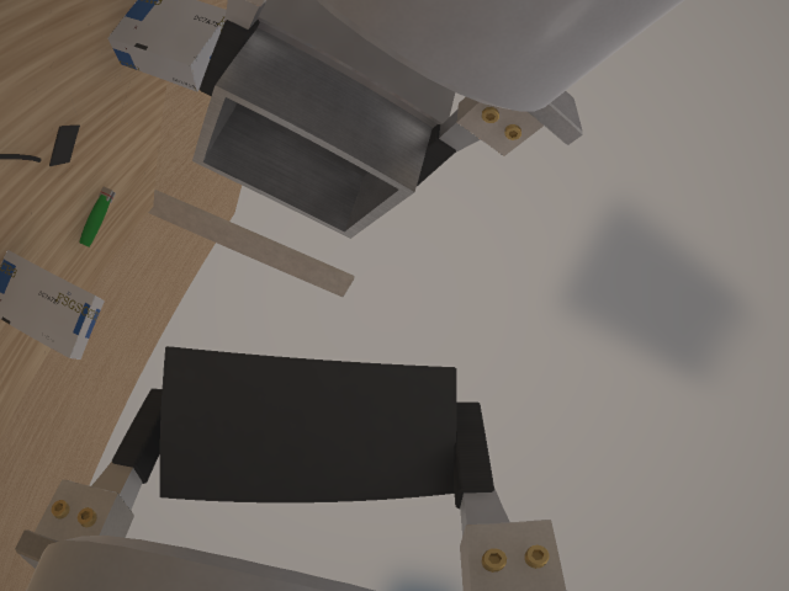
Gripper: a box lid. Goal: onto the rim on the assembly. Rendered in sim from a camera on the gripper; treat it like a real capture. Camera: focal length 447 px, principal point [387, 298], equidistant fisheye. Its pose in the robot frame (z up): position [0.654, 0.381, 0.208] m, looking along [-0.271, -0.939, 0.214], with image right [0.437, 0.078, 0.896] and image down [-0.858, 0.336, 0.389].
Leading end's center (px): [300, 367]
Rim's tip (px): [292, 173]
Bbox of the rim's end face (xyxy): [192, 85, 414, 238]
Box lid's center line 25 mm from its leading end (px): [297, 468]
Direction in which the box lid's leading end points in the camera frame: [0.02, -0.97, 0.24]
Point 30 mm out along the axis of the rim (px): [252, 268]
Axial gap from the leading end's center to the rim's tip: 48.4 mm
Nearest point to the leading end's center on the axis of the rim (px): [225, 337]
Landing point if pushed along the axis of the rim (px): [354, 204]
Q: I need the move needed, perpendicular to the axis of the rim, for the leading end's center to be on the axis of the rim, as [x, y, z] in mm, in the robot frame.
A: [1.4, 3.4, -19.3]
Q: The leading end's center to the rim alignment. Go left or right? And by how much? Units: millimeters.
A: Left, 19.2 mm
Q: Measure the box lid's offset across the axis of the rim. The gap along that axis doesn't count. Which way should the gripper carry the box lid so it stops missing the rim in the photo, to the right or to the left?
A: It should carry it to the left.
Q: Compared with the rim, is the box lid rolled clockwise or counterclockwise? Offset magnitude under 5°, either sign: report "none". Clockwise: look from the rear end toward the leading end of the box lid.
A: Counterclockwise
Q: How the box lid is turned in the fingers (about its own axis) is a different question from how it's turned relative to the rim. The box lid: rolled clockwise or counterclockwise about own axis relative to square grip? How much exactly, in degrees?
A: Clockwise, 24°
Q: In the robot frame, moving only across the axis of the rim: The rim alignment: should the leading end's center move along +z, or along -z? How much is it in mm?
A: -z, 19.3 mm
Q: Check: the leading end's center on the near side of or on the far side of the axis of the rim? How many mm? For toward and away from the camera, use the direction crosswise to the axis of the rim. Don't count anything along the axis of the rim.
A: Far side, 3.9 mm
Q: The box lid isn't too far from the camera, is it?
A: Yes, it is.
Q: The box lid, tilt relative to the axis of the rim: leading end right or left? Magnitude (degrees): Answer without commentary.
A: Left, 15°
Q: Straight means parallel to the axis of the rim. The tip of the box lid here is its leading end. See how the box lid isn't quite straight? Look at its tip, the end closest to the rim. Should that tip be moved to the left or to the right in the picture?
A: Right
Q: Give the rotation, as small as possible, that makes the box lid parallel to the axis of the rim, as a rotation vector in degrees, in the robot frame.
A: [-10, -12, -4]
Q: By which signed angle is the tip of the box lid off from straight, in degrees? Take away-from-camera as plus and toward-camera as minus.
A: -4°
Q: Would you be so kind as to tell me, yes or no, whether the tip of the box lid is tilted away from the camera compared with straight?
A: No
